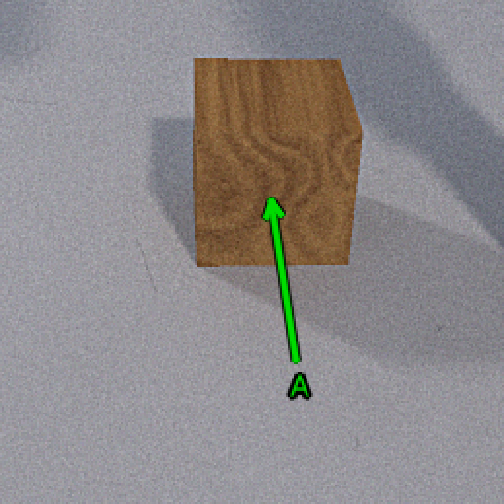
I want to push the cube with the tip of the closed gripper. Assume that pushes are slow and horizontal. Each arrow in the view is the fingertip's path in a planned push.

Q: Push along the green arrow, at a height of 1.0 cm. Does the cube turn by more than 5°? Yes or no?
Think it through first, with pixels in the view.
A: The push goes from (295, 360) to (271, 200).
In the view, it goes mostly up.
The center of mass is at (269, 160). Projected to the push's height, it's at (268, 181).
The push's line passes through the center of mass.
Pushing up, through the center of mass, slides it with almost no turn.
Answer: No
